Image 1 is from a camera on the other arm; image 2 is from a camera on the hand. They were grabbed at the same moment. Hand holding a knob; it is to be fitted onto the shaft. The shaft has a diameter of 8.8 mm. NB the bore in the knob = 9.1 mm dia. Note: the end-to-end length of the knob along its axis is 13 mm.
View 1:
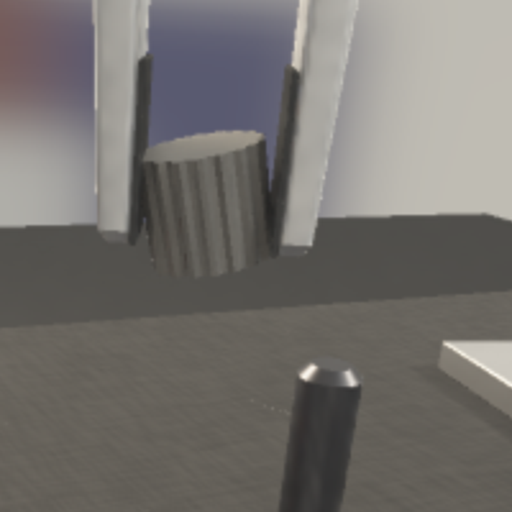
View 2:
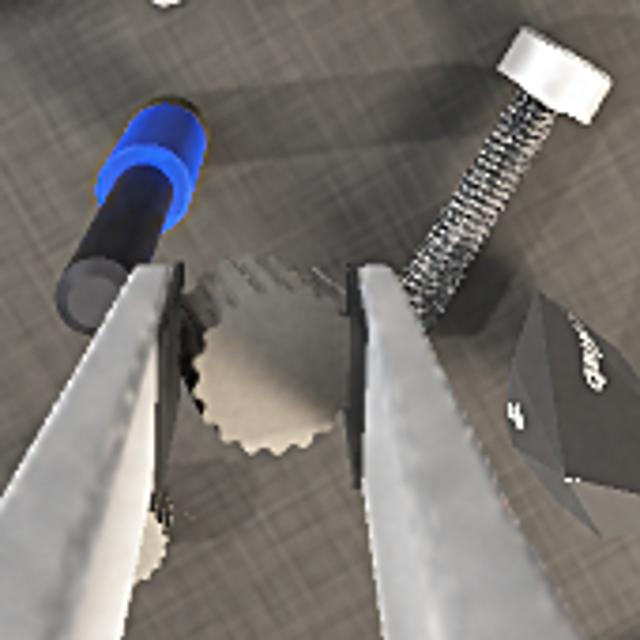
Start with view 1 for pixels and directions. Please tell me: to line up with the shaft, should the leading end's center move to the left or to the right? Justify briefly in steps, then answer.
Leading end at x=214, y=257, shaft at x=332, y=364
Gap along the axis ≈ 12.7 mm
Pushed straight on, it lands at x=205, y=356
Its miss has a component of 127.2 px to the left
Scale that way ≈ 7.63 px/mm
Offset = 127.2 / 7.63 = 16.7 mm
=> Right

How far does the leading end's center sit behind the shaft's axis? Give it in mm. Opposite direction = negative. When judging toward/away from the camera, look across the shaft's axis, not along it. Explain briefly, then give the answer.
View 1: leading end at x=214, y=257, shaft at x=332, y=364
View 2: leading end at x=249, y=330, shaft at x=94, y=301
Let g be the gap along the axis, d the offset away from view 1's camera, and s the offset to the right in view 1
s ≈ -16.7 mm
In view 1 it looks 11.1 mm out along the axis: 0.96 g + 0.29 d + 0.02 s = 11.1
In view 2 it looks -2.8 mm out along the axis: 0.33 g + 0.9 d + 0.28 s = -2.8
Solving: g = 12.7 mm, d = -2.6 mm
=> -2.6

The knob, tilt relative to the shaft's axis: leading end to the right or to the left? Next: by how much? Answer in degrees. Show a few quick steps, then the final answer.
Leading end at x=214, y=257
10 mm back along its center line: x=203, y=174
If it were straight, that would be at x=221, y=172
The difference has a component of 18.0 px to the left
At about 8.33 px/mm, that's 18.0 / 8.33 = 2.2 mm
Its tail end leans asin(2.2 / 10) = 13° that way, so its leading end points to the right
=> Right, 13 deg

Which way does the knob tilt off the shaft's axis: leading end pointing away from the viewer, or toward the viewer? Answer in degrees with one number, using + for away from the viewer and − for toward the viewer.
5
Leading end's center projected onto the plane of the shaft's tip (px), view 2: x=252, y=290
